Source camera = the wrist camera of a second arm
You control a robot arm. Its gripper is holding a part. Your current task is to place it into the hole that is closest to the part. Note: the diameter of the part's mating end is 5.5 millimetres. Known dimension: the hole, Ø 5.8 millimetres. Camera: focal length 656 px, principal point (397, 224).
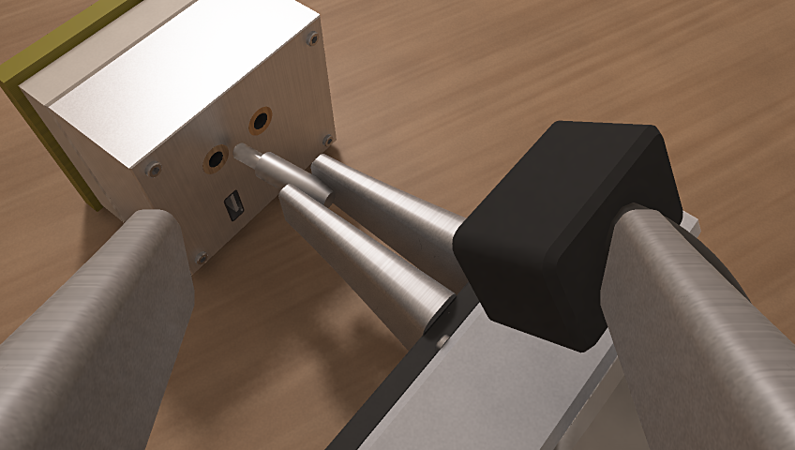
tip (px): (237, 149)
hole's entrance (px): (215, 159)
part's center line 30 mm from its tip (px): (313, 191)
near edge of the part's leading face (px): (234, 147)
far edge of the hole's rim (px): (220, 162)
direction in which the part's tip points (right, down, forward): [-0.84, -0.46, 0.30]
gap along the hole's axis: 2.6 mm
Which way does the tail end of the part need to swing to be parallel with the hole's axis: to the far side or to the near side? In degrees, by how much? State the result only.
near side, 2 degrees
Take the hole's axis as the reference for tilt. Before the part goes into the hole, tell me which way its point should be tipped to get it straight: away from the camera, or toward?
Away
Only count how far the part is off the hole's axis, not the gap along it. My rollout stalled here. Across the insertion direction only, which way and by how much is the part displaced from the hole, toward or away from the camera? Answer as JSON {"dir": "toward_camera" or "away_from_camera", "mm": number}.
{"dir": "away_from_camera", "mm": 2.4}
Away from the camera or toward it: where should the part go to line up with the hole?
Toward it
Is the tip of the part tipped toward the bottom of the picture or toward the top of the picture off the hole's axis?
down
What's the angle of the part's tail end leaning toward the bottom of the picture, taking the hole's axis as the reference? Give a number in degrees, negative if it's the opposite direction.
-5
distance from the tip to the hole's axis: 6.7 mm
